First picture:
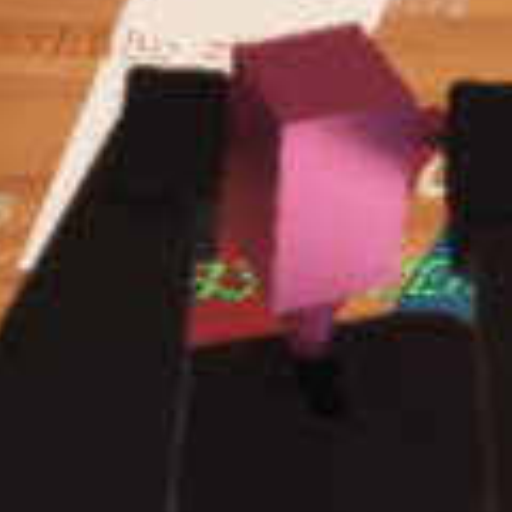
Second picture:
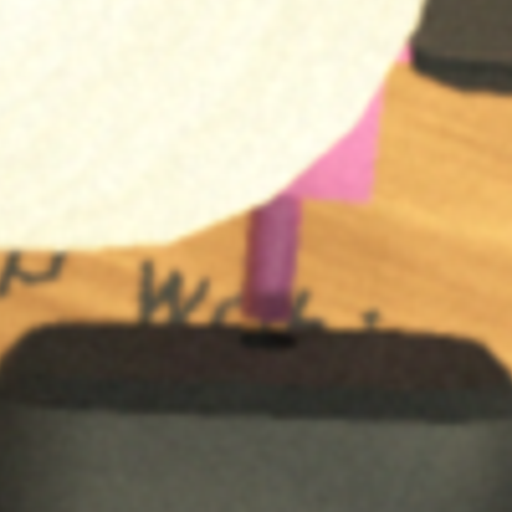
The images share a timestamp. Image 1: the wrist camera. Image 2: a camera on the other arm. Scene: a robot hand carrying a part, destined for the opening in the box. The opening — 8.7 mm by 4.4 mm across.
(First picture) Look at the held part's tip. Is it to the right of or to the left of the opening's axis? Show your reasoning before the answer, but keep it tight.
Tip at [303, 333], opening at [320, 384]
Gap along the axis ≈ 0.5 mm
Pushed straight in, it lands at [303, 336]
Its miss has a component of 19.9 px left
Scale that way ≈ 10.1 px/mm
Offset = 19.9 / 10.1 = 2.0 mm
Answer: left
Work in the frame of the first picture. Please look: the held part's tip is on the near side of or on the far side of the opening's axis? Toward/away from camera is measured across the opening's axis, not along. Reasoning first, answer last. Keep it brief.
The first picture: tip at [303, 333], opening at [320, 384]
The second picture: tip at [264, 319], opening at [268, 339]
Let g be the gap along the axis, d the offset away from the first picture's camera, and s the offset to the right in the first picture
s ≈ -2.0 mm
In the first picture it looks 5.0 mm out along the axis: 0.62 g + 0.78 d + 0.01 s = 5.0
In the second picture it looks 1.6 mm out along the axis: 0.98 g + 0.17 d - 0.04 s = 1.6
Solving: g = 0.5 mm, d = 6.0 mm
Answer: far side
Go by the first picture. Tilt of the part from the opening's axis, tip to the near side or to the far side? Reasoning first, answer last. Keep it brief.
Tip at [303, 333]
30 mm back along its center line: [321, 89]
If it were straight, that would be at [313, 116]
The difference has a component of 29.4 px to the far side
At about 7.72 px/mm, that's 29.4 / 7.72 = 3.8 mm
Its rear end leans asin(3.8 / 30) = 7° that way, so its tip points to the near side
Answer: near side
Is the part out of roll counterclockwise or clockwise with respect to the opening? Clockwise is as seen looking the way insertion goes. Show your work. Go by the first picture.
Across its tip, its midline runs from [287, 337] to [320, 329]
Matched to the opening, that would run from [286, 335] to [320, 331]
So it's rolled about 8° counterclockwise
Answer: counterclockwise
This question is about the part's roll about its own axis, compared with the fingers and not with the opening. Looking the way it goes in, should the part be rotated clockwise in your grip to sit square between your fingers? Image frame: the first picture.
Yes
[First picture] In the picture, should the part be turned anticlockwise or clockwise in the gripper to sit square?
clockwise
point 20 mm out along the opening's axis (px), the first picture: [328, 247]
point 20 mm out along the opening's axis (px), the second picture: [281, 80]
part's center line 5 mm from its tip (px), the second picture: [270, 258]
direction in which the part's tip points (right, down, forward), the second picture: [-0.08, 0.97, 0.21]
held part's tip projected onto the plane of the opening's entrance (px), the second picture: [264, 326]
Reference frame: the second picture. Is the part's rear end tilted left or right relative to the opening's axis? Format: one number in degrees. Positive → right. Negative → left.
3
